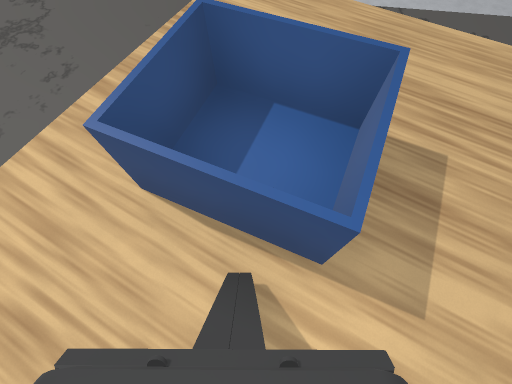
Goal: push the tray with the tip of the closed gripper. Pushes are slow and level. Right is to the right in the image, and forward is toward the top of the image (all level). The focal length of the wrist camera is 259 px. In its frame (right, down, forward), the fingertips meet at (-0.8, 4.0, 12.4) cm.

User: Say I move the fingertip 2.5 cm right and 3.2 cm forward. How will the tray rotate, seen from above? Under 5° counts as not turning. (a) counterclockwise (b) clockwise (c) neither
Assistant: a
